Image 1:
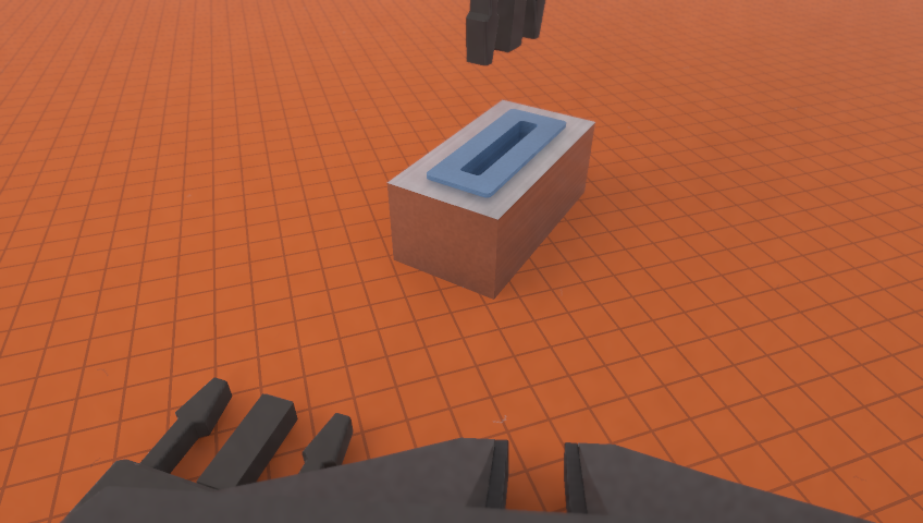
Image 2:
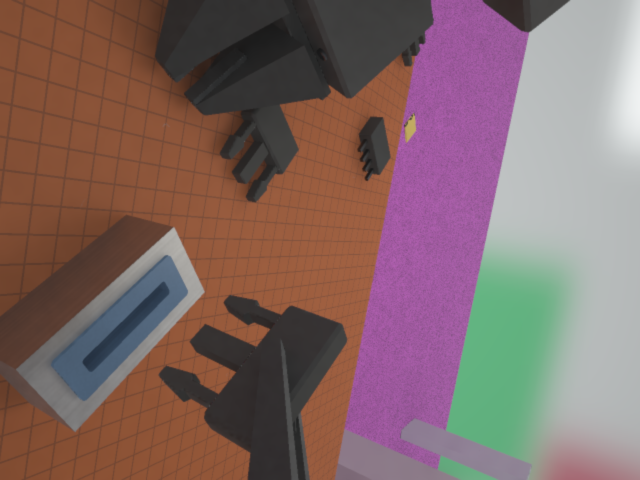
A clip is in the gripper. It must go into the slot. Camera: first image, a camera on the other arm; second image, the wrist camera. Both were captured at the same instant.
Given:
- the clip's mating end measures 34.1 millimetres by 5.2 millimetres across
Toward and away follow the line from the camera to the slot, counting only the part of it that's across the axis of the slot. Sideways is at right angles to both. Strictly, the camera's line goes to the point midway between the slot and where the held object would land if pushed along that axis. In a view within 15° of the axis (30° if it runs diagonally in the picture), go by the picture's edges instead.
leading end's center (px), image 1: (505, 48)
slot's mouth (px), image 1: (501, 145)
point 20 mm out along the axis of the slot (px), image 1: (505, 72)
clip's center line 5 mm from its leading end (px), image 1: (507, 26)
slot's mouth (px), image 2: (129, 324)
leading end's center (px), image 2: (199, 337)
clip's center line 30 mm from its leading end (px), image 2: (279, 375)
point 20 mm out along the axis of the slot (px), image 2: (174, 343)
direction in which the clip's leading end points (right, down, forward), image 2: [-0.81, -0.22, 0.54]
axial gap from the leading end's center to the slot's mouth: 27.2 mm
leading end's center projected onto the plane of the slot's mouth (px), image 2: (136, 312)
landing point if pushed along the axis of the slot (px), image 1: (500, 152)

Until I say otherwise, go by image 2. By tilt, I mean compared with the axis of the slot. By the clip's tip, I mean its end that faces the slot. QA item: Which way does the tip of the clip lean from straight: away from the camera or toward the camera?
The tip leans 3° away from the camera.

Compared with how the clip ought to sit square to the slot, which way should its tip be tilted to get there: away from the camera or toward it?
Toward it

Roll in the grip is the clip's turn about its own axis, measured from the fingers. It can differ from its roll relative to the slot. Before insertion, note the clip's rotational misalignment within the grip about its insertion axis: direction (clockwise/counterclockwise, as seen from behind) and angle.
Counterclockwise, 3°

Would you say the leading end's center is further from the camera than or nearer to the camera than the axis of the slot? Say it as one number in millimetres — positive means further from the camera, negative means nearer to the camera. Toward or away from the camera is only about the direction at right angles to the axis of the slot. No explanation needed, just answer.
0.3

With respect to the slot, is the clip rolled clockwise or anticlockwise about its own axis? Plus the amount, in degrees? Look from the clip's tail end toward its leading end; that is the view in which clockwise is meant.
anticlockwise, 3 degrees

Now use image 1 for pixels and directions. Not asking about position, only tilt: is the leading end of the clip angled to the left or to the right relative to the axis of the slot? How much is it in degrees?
left, 3 degrees

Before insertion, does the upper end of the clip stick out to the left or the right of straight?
right
